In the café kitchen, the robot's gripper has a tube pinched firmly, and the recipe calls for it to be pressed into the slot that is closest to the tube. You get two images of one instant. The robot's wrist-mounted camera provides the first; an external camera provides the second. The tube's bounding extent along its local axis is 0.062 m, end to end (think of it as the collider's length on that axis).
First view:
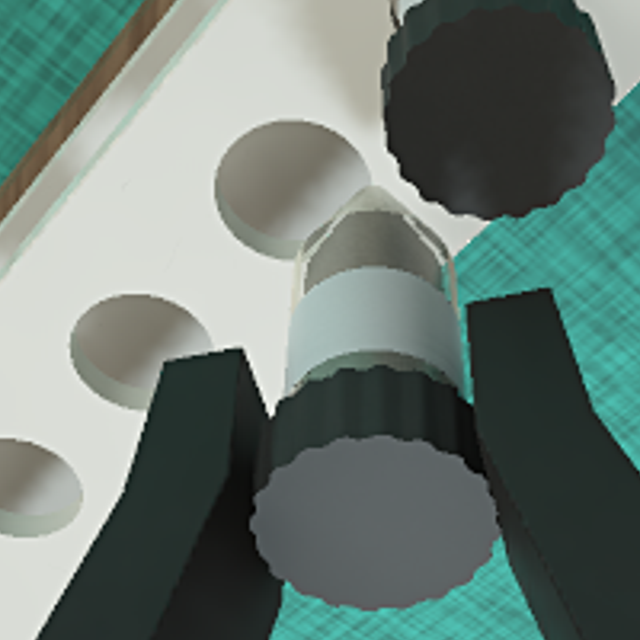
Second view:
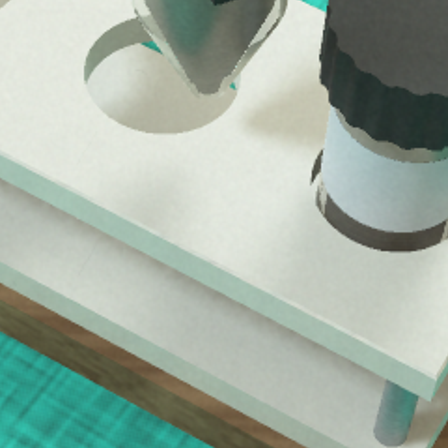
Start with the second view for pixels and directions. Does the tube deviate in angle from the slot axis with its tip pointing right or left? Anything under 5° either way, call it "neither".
neither
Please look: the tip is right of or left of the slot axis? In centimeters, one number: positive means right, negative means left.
0.6
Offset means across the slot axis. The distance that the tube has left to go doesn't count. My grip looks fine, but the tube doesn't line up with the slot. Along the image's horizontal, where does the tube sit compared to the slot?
To the right of it.
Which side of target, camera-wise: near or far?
Near.
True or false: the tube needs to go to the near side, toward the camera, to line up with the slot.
False
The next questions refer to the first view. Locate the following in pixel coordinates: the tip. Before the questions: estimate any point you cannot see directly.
(373, 201)
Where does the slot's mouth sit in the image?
(293, 193)
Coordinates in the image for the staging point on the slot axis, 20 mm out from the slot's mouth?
(288, 269)
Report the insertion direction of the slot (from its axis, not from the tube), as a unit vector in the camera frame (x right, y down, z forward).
[0.00, -0.65, 0.76]
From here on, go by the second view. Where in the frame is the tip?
(207, 86)
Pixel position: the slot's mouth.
(162, 73)
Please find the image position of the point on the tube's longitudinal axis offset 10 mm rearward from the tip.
(208, 37)
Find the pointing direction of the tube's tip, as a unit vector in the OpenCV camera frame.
[-0.04, 0.60, 0.80]
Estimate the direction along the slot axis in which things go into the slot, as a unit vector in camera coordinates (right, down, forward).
[-0.08, 0.59, 0.80]
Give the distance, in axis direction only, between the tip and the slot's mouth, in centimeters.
1.0 cm
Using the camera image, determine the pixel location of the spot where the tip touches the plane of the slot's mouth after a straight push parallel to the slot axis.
(204, 130)
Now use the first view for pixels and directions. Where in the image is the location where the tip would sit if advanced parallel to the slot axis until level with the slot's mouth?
(372, 167)
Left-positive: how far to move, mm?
11 mm
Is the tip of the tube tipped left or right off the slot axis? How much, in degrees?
0°
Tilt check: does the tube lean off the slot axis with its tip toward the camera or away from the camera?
Toward
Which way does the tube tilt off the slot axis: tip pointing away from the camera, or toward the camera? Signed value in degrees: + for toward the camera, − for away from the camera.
2
